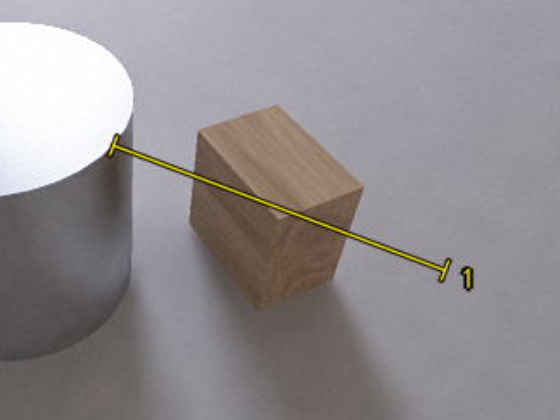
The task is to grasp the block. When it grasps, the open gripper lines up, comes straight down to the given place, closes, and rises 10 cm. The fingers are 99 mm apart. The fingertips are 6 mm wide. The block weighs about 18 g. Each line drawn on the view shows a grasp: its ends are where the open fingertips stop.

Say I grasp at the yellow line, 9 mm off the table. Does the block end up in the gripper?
No.
